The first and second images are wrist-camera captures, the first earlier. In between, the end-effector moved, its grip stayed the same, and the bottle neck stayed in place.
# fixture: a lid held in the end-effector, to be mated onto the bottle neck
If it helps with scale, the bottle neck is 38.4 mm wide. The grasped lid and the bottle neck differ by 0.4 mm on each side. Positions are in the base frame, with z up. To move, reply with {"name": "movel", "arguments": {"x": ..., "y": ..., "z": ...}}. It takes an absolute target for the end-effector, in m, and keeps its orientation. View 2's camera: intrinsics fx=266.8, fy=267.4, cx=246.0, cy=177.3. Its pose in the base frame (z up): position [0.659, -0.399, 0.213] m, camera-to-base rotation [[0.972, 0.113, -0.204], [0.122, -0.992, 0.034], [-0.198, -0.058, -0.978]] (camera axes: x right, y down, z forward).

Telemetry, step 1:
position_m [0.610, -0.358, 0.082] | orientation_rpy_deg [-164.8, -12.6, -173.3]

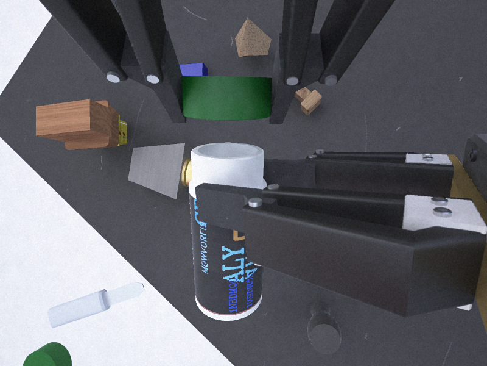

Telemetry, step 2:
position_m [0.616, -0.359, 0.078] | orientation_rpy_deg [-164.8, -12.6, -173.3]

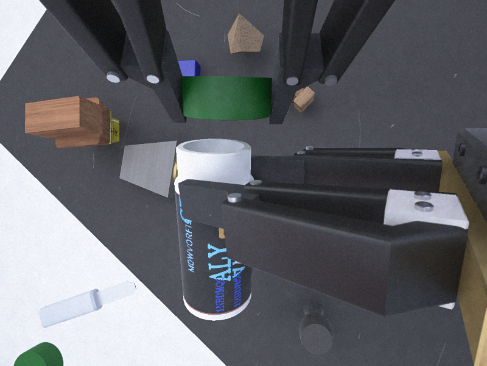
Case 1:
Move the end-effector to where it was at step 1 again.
{"name": "movel", "arguments": {"x": 0.610, "y": -0.358, "z": 0.082}}
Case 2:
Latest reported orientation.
[-164.8, -12.6, -173.3]
